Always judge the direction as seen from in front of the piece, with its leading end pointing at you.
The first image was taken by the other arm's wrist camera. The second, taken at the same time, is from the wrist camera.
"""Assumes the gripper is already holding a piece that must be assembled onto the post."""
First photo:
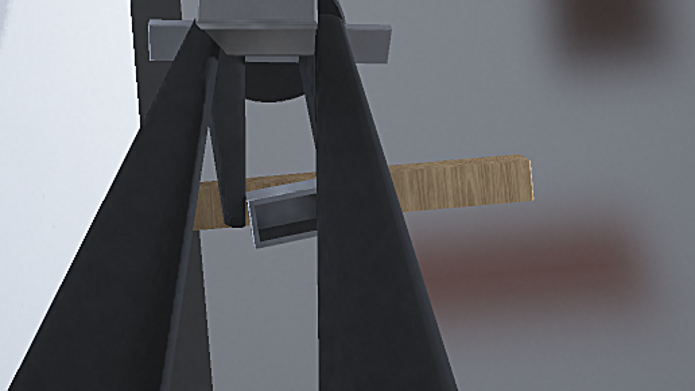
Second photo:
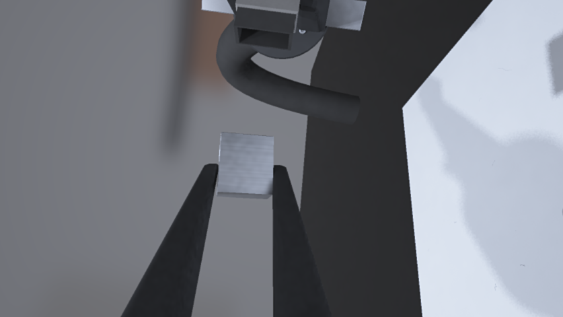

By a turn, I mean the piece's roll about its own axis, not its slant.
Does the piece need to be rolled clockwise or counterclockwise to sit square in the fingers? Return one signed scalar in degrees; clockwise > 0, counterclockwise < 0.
+10
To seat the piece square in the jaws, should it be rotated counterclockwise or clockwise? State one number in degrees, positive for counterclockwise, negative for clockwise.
-10
